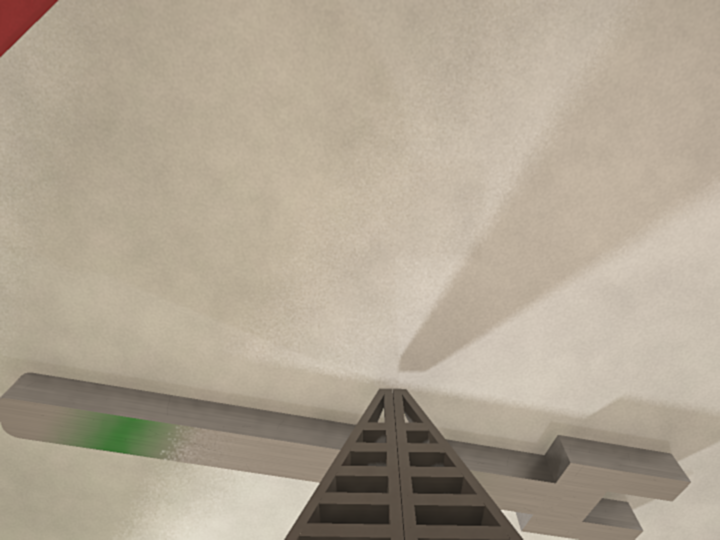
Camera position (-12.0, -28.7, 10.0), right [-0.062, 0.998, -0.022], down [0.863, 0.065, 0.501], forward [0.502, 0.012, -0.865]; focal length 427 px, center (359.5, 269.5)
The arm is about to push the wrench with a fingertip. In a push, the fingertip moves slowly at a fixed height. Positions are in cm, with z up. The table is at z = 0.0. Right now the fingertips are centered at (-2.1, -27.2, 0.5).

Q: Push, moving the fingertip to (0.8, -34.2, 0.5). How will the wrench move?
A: It slides, and turns counterclockwise by about 10° (seen from above).

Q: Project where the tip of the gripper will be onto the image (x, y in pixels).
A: (181, 442)

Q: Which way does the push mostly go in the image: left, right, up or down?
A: left

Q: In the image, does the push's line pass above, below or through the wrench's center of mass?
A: Above it
